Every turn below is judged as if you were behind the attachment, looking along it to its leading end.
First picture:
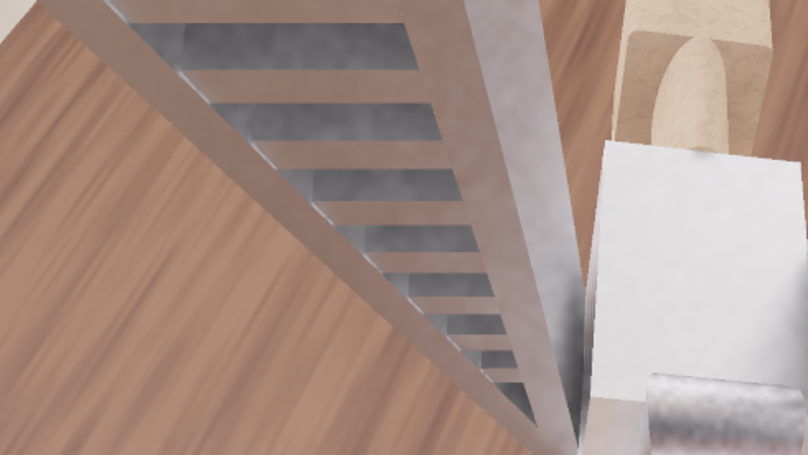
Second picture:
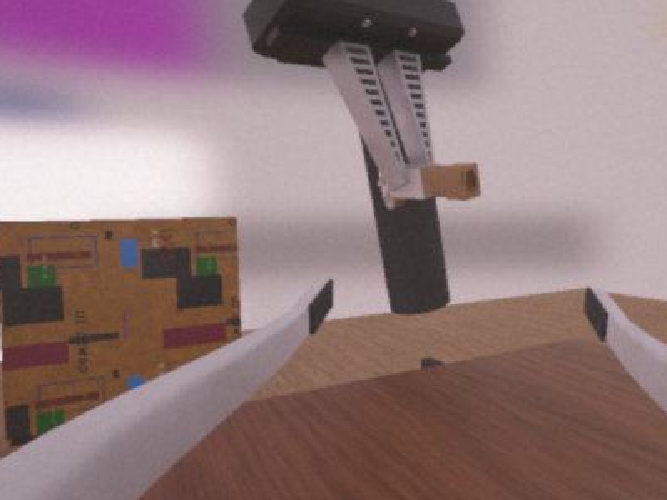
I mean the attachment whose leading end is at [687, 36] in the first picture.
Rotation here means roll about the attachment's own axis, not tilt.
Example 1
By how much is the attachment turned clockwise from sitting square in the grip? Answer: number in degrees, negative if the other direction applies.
8

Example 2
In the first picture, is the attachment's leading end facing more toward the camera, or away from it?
Away
